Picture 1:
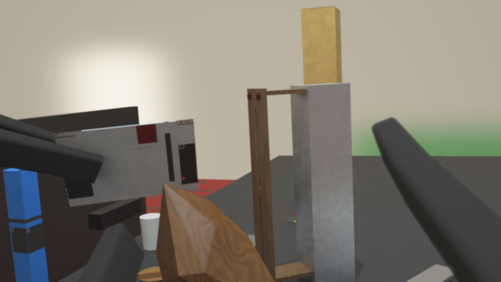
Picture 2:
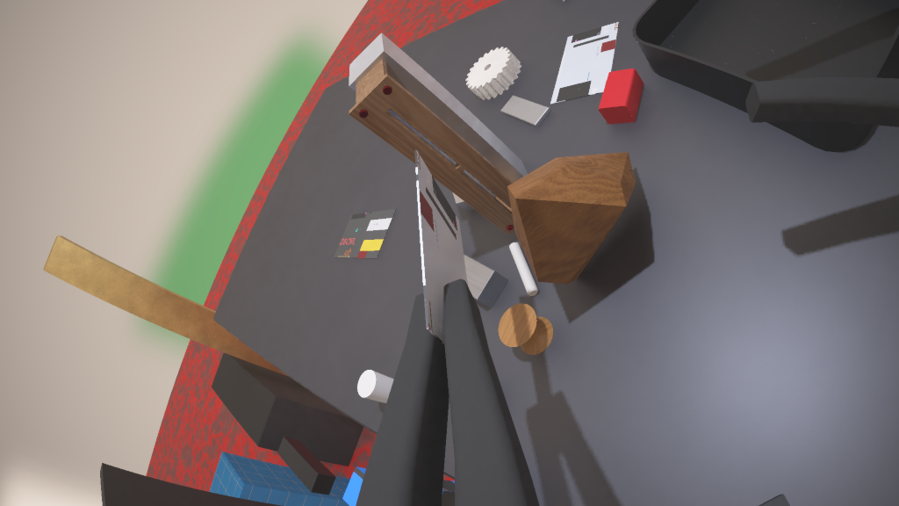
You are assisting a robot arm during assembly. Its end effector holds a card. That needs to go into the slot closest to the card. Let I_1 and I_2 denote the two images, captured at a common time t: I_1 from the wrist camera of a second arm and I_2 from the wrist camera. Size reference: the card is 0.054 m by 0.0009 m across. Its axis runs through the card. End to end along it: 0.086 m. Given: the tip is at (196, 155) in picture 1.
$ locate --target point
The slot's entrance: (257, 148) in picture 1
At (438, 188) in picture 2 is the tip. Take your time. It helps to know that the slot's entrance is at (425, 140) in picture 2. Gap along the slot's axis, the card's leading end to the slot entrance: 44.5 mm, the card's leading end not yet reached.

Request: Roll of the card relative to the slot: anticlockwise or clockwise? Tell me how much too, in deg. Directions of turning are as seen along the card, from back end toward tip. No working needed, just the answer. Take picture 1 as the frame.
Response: Clockwise, 20°
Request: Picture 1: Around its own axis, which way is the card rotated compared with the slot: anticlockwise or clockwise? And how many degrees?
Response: Clockwise, 20°
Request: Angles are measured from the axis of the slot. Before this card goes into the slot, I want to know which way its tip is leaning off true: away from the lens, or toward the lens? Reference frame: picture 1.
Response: Toward the lens
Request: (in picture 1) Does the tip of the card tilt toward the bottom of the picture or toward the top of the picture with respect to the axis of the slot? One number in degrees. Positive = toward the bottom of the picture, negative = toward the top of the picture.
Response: -1
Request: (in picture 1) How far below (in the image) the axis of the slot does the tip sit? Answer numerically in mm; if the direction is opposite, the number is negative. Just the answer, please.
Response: +0.2
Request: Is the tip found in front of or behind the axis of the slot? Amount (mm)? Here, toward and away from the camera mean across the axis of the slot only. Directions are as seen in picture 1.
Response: In front, 1.3 mm
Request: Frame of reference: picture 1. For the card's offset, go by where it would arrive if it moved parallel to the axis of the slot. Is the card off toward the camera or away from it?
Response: toward
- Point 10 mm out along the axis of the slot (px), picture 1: (243, 150)
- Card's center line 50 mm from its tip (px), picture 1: (120, 164)
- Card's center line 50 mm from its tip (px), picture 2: (448, 275)
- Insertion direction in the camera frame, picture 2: [-0.16, -0.72, 0.67]
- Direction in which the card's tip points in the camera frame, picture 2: [-0.09, -0.80, 0.59]
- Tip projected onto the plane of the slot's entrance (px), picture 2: (426, 138)
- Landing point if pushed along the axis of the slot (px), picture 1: (257, 149)
